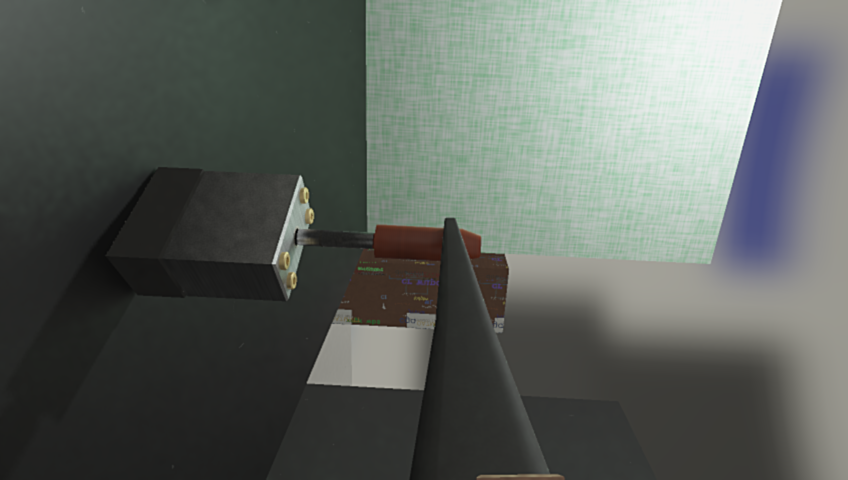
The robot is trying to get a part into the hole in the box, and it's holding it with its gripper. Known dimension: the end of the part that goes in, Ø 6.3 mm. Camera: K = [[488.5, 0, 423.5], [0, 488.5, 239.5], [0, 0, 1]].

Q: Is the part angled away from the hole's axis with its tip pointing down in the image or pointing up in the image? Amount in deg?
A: 0°
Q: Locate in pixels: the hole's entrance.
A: (296, 236)
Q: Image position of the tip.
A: (297, 236)
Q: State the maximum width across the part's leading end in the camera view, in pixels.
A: 12 px
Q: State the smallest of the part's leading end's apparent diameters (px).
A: 3 px
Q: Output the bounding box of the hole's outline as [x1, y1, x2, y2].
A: [294, 228, 299, 245]
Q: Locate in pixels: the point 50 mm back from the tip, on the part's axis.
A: (429, 243)
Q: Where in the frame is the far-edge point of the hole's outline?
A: (299, 237)
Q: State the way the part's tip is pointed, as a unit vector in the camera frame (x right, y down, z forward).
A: [-1.00, -0.05, 0.03]
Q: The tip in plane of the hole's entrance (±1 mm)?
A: yes
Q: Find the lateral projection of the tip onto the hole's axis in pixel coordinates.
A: (297, 236)
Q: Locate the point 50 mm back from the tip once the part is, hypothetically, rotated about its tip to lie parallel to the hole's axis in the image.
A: (429, 243)
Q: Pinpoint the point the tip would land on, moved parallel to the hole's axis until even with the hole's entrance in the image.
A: (296, 236)
